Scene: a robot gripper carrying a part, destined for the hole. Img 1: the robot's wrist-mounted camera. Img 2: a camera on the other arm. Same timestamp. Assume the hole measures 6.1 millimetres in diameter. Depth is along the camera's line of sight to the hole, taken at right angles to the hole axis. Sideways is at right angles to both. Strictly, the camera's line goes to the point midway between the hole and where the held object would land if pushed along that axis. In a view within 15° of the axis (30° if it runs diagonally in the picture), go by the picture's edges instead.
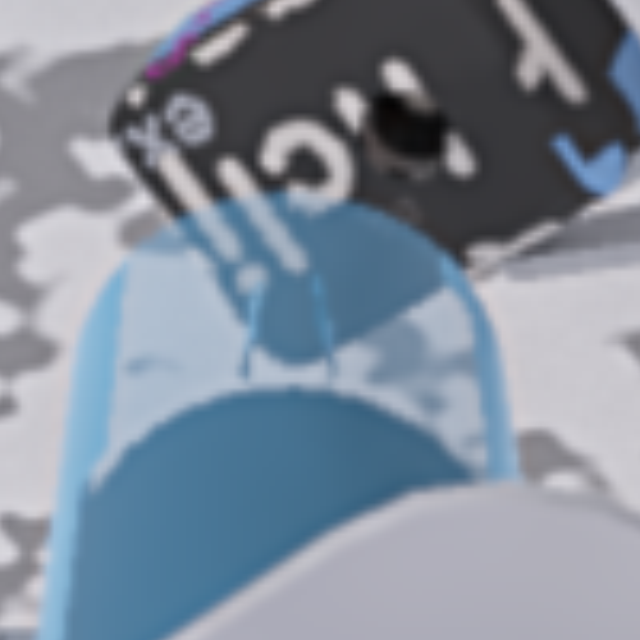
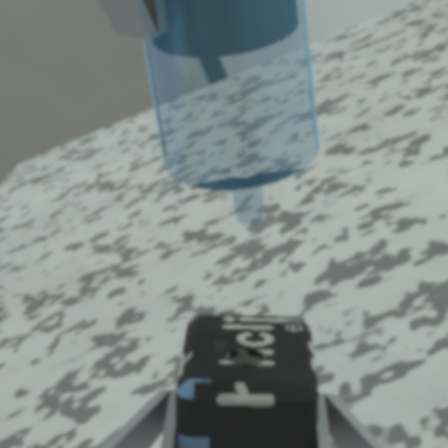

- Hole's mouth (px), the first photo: (404, 134)
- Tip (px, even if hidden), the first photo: (288, 300)
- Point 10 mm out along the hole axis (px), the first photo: (365, 201)
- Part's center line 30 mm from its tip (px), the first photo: (288, 575)
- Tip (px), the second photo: (250, 218)
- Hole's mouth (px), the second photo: (246, 356)
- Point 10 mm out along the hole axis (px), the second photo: (247, 295)
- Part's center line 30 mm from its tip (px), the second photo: (225, 35)
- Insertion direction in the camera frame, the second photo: [-0.02, 0.98, 0.18]
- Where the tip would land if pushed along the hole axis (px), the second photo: (247, 352)
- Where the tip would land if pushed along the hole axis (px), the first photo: (380, 144)
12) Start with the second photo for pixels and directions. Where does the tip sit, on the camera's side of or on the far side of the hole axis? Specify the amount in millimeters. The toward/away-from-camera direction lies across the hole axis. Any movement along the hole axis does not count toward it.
Far side, 2 mm
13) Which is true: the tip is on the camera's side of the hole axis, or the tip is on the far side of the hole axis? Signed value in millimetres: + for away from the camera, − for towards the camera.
2
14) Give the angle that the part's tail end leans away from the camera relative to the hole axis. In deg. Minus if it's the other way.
-13
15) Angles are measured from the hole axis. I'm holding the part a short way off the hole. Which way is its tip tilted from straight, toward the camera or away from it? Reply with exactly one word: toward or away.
away
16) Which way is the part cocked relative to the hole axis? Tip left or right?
Right
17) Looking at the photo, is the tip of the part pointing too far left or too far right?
It's pointing too far right.
